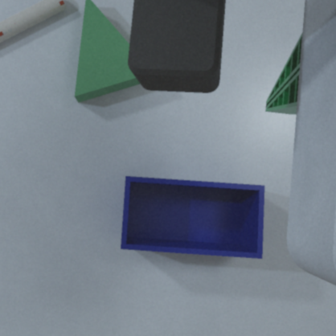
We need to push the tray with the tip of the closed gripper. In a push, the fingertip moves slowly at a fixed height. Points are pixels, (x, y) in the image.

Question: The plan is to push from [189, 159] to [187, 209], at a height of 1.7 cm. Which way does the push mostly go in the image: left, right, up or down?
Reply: down

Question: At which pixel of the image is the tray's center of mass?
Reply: [187, 214]

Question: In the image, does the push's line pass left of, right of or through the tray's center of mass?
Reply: Through it

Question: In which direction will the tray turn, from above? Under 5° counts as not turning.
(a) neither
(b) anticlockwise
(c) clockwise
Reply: a
